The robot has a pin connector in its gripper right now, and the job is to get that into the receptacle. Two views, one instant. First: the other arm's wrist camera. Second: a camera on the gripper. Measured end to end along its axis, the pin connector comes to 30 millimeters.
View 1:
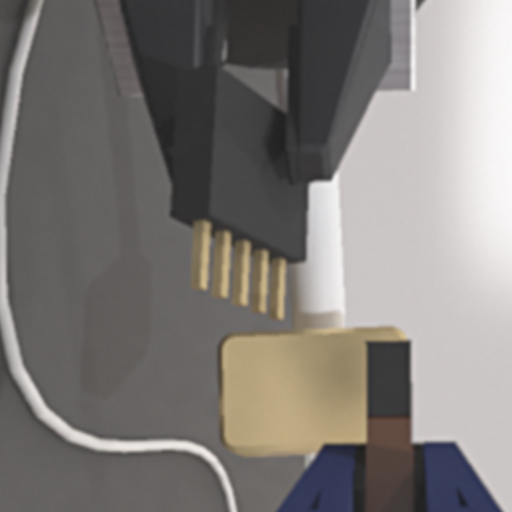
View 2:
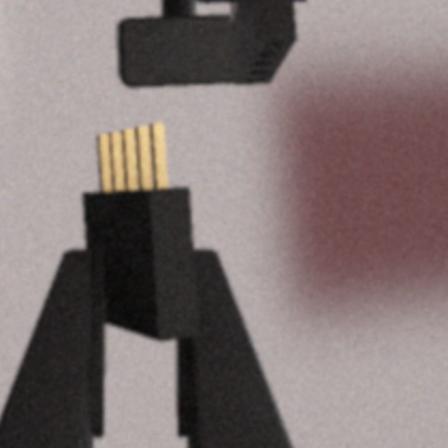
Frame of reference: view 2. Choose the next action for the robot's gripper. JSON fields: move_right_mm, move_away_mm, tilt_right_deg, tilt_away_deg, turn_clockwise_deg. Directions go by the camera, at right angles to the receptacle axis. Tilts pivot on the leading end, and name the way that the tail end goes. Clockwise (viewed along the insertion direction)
{"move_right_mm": 20.8, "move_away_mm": -0.2, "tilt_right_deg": -2, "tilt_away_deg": -7, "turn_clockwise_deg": -24}

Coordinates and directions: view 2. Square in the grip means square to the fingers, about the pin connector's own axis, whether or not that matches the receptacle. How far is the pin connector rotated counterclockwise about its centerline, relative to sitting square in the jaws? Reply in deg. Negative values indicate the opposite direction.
-24.0

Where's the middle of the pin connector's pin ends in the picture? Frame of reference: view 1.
(239, 304)

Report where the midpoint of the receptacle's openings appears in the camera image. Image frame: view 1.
(389, 369)

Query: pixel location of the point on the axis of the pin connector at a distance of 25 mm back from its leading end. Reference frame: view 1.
(247, 133)

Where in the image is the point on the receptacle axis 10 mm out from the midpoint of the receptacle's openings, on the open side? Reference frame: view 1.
(389, 301)

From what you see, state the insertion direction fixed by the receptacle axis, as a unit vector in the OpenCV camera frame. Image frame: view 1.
[0.03, 0.95, -0.30]

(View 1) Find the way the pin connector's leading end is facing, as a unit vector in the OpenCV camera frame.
[-0.01, 0.98, -0.18]

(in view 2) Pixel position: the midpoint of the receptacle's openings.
(263, 64)

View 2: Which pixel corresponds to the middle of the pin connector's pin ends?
(127, 129)

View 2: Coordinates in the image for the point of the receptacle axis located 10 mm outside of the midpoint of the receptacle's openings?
(267, 129)

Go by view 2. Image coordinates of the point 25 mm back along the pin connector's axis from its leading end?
(138, 296)

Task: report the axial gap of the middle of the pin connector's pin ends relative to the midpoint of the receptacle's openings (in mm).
9.1 mm

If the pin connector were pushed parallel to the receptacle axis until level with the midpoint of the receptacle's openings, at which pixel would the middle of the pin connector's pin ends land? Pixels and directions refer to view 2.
(125, 70)

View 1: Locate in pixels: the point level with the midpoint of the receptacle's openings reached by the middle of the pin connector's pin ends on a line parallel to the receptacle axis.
(237, 367)
